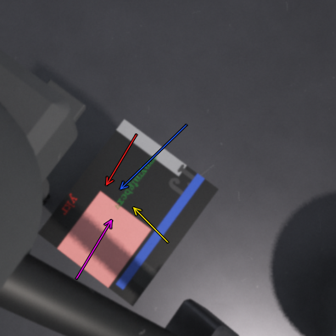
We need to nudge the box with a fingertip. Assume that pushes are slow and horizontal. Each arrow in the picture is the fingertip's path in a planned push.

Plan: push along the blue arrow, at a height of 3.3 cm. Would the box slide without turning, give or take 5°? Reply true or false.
false
